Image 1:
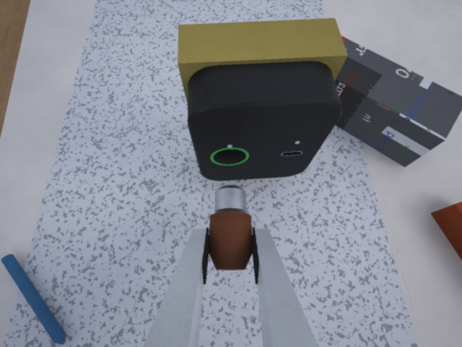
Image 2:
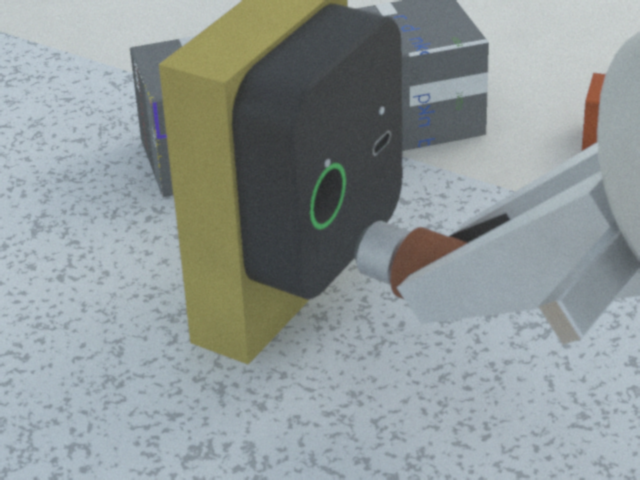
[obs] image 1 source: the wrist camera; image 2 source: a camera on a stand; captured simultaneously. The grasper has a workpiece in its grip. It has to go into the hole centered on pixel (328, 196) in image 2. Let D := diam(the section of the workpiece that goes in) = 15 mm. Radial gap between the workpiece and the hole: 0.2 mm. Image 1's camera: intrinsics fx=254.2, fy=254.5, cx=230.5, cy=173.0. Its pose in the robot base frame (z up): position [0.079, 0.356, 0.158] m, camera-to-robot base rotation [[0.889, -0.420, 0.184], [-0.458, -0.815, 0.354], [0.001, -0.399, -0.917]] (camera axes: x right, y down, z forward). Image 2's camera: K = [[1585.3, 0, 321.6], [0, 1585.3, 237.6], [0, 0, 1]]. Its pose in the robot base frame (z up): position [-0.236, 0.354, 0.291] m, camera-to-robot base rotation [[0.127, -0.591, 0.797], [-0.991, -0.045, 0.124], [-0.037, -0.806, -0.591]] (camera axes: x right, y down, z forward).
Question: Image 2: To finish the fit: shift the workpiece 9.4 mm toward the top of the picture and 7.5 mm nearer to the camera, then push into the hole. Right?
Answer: No. Swing the workpiece's tail end 2° toward the top of the picture and 3° further from the camera, pivoting on its tip. Then make that move, and guide it straight in.
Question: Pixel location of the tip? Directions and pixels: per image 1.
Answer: (230, 188)
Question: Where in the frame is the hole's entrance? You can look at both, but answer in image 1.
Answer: (229, 157)
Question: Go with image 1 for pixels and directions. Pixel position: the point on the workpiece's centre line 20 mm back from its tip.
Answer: (230, 229)
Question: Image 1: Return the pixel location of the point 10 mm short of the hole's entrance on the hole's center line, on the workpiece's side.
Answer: (231, 177)
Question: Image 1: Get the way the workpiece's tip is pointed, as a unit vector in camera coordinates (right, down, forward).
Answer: [0.00, -0.92, 0.40]
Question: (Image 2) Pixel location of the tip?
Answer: (365, 245)
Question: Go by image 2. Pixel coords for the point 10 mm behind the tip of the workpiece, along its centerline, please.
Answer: (397, 257)
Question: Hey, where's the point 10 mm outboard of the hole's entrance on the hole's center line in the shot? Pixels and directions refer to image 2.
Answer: (361, 206)
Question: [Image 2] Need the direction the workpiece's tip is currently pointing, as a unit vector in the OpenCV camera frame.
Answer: [-0.82, -0.31, 0.47]
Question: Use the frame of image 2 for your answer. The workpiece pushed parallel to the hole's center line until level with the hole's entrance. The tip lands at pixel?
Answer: (329, 233)
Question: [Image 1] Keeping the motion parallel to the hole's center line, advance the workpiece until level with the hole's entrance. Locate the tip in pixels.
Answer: (229, 168)
